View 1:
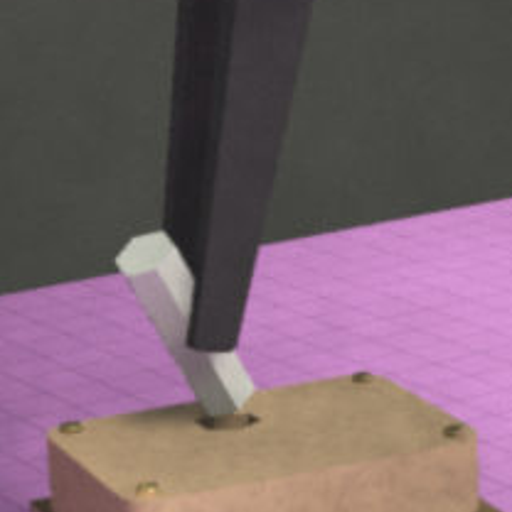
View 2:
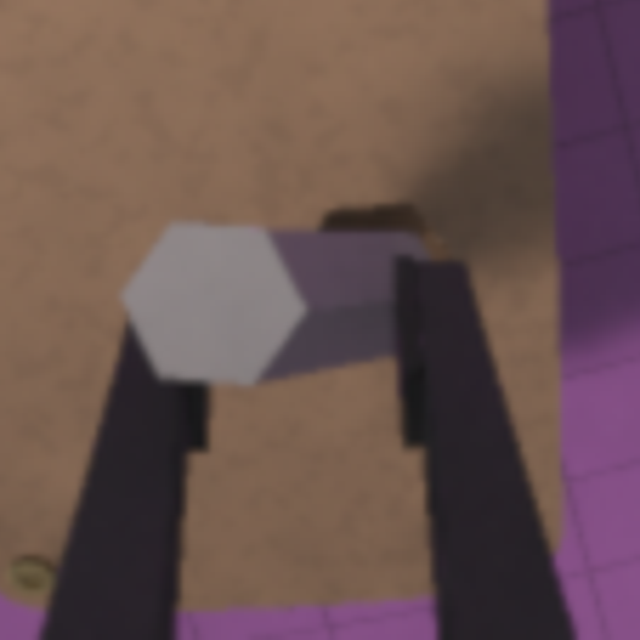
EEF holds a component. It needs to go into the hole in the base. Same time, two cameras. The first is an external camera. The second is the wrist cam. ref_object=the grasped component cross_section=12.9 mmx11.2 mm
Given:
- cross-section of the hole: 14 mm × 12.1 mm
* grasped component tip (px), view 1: x=226, y=394
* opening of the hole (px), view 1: x=227, y=420
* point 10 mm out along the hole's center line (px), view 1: x=225, y=375
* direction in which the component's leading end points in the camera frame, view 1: [0.26, 0.70, 0.66]
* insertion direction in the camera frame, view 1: [0.00, 0.97, 0.24]
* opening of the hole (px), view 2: x=373, y=262
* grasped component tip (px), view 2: x=377, y=292
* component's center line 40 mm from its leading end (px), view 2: x=229, y=302
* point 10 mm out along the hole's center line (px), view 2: x=378, y=314
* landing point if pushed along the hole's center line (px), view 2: x=374, y=263
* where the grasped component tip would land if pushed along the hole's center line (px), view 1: x=228, y=420

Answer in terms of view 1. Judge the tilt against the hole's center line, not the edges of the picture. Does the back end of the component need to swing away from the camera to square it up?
Yes

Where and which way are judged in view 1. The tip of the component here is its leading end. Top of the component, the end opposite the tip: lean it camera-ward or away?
Away

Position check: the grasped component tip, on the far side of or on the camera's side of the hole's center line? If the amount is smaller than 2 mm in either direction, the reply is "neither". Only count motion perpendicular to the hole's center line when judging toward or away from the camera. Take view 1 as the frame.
neither

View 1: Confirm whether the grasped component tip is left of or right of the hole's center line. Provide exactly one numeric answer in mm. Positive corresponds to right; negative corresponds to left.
+0.1
